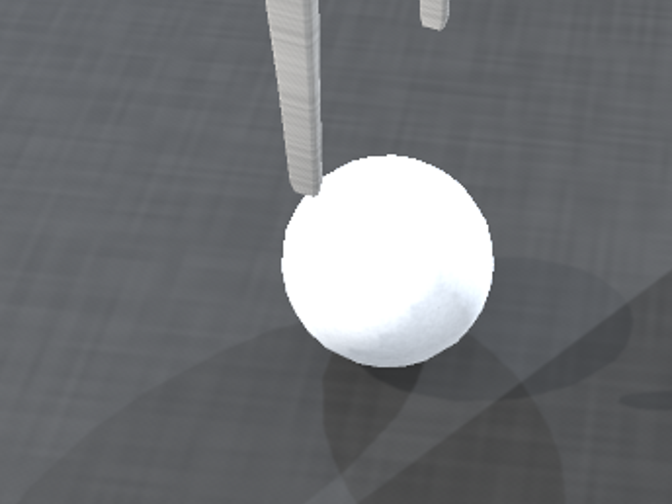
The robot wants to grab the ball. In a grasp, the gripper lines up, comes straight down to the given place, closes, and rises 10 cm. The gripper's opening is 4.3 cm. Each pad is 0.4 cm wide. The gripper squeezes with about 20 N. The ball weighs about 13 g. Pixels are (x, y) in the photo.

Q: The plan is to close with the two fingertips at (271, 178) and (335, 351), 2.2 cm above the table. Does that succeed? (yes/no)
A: no
